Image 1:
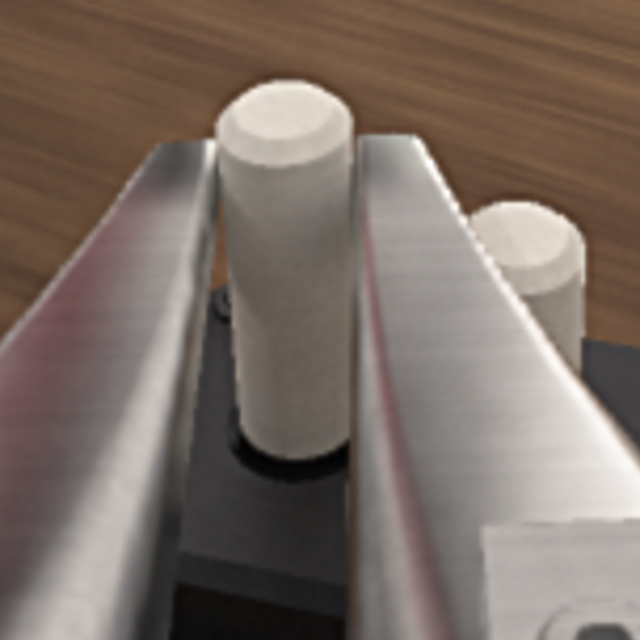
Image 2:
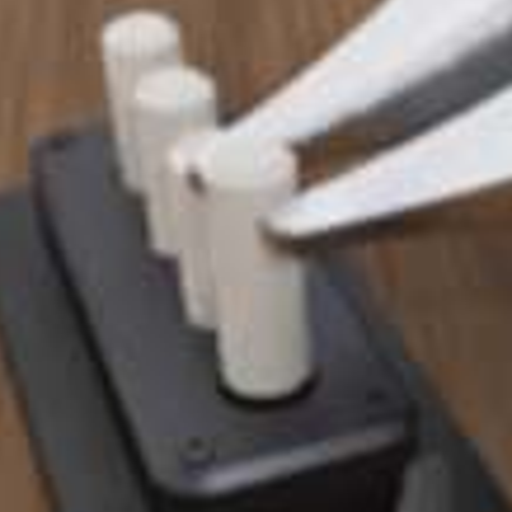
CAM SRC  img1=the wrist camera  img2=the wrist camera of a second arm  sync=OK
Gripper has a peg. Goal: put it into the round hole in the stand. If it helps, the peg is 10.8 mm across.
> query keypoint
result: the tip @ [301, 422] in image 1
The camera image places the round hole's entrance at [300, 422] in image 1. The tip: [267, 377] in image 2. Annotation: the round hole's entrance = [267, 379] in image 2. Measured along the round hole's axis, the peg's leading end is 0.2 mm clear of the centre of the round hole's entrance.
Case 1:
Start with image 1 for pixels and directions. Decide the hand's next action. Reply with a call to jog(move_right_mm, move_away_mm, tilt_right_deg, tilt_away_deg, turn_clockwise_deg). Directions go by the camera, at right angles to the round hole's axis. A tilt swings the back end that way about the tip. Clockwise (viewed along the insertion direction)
jog(-0.1, 0.1, 0, 0, 0)
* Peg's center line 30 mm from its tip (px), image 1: [285, 141]
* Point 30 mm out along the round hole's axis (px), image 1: [283, 142]
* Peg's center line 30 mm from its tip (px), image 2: [249, 176]
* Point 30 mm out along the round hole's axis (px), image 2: [249, 178]
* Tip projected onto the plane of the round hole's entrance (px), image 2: [267, 378]
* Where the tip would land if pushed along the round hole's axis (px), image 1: [301, 423]
